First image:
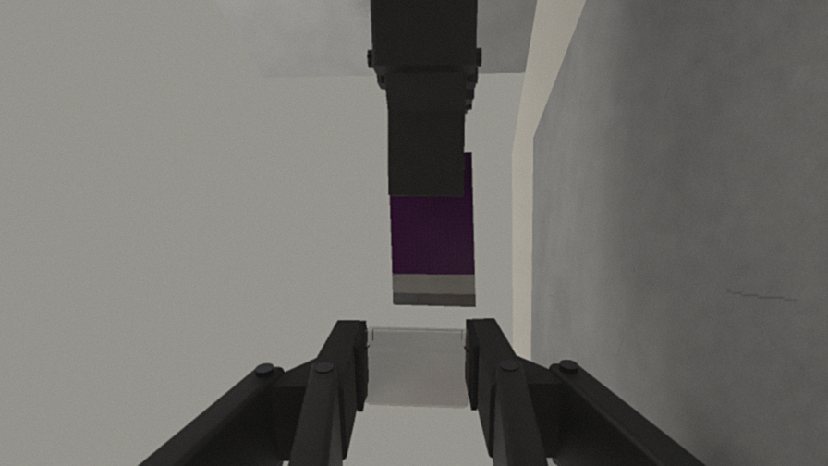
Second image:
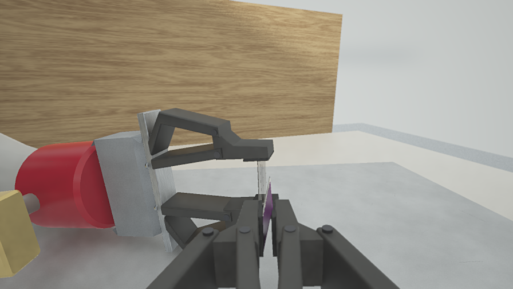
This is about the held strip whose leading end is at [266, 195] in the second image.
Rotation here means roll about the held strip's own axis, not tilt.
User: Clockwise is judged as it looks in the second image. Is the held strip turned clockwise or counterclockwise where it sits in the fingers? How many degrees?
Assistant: clockwise, 12 degrees

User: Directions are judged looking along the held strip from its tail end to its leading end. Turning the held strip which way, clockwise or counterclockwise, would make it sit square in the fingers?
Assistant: counterclockwise

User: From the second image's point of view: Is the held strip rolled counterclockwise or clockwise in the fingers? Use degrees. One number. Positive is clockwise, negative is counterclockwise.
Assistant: 12

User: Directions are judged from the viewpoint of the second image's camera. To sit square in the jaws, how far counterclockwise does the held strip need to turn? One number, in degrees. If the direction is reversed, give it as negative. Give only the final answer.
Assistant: 12
